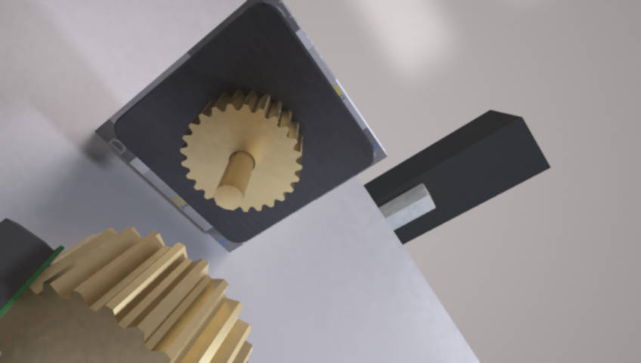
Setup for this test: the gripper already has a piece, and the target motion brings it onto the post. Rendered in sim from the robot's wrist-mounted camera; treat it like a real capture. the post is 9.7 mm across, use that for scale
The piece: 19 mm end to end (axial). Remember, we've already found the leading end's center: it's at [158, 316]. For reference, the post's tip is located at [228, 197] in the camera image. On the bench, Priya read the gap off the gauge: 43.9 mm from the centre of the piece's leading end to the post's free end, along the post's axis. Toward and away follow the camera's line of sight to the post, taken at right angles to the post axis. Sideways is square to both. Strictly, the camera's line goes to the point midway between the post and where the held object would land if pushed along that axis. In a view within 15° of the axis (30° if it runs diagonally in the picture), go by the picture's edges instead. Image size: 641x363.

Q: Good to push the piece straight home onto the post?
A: Not yet. Swing the piece's rear end 18° to the right, pivoting on its leading end. Shift the piece 5.1 mm to the right and 7.8 mm nearer to the camera. Then guide it straight on.
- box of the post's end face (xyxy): [214, 185, 243, 209]
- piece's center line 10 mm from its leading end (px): [126, 351]
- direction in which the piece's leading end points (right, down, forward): [0.26, -0.38, 0.89]
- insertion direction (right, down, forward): [-0.02, -0.50, 0.87]
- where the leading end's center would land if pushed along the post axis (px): [206, 209]
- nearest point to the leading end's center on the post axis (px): [188, 302]
